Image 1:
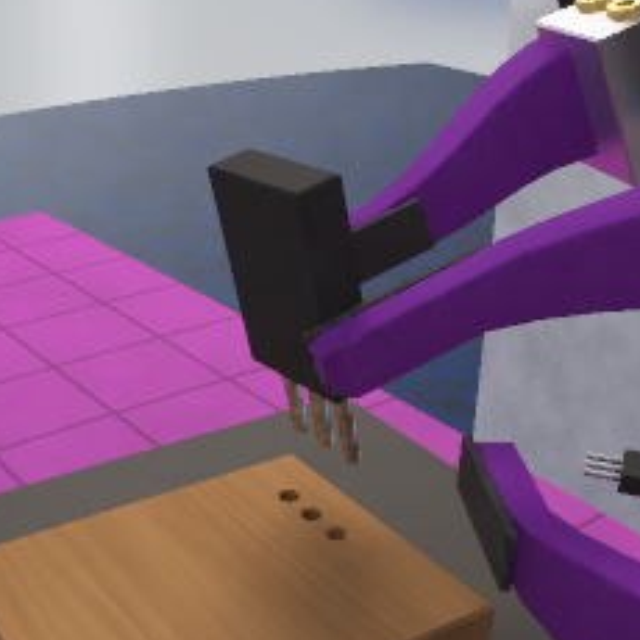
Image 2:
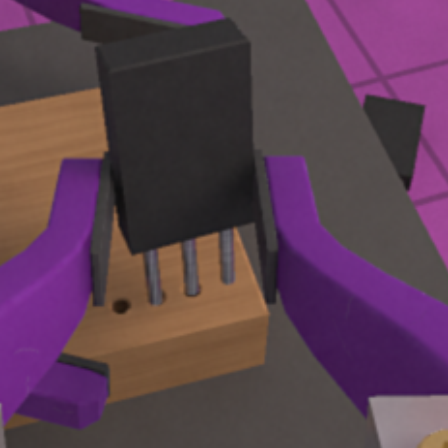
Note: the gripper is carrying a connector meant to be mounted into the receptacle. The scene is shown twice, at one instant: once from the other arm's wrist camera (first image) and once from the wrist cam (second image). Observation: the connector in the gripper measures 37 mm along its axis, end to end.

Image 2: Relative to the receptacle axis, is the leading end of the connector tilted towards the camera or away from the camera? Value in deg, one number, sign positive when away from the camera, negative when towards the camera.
-13
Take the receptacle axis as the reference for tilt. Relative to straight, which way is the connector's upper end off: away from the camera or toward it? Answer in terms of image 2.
Its upper end is off away from the camera.
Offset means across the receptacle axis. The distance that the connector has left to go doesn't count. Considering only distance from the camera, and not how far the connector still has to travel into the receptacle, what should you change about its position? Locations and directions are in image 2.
Move it farther from the camera
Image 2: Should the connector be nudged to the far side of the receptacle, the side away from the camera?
Yes
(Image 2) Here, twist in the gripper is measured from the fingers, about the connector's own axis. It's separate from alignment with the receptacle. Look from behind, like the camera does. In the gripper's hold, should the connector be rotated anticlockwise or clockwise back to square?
It should be rotated clockwise by 18 degrees.
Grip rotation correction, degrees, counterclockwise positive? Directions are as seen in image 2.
-18°
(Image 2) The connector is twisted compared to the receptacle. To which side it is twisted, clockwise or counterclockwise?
Counterclockwise
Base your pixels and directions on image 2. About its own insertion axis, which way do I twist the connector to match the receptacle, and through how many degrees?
Clockwise, through 4 degrees.
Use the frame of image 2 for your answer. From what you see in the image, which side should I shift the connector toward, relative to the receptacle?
The left
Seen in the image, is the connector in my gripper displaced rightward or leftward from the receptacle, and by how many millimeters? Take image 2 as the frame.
Rightward, 5 mm
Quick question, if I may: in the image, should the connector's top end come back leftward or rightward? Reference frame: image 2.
It should come back 3° rightward.
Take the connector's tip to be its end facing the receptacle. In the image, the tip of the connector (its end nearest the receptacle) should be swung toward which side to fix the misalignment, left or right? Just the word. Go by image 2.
left
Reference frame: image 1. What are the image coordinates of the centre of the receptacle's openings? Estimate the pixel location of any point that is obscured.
(312, 513)
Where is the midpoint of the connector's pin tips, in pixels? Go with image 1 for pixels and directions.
(326, 443)
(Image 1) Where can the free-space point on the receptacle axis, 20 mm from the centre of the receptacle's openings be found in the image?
(317, 366)
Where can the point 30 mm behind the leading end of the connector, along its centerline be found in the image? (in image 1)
(283, 227)
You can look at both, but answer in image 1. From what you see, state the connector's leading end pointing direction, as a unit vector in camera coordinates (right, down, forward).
[0.20, 0.78, 0.59]
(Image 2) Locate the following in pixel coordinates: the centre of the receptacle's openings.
(155, 296)
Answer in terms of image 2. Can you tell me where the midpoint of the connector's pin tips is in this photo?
(191, 289)
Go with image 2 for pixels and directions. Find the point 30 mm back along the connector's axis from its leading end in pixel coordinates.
(176, 96)
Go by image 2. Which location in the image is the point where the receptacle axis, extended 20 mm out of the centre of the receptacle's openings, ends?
(151, 206)
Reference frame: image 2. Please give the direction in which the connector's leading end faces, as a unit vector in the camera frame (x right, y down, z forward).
[0.04, 0.80, 0.60]
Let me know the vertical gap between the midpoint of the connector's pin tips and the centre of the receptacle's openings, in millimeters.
7 mm
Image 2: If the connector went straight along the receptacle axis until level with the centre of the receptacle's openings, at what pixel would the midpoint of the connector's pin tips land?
(192, 317)
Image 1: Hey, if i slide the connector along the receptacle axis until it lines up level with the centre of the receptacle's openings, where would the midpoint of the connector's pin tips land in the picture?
(324, 489)
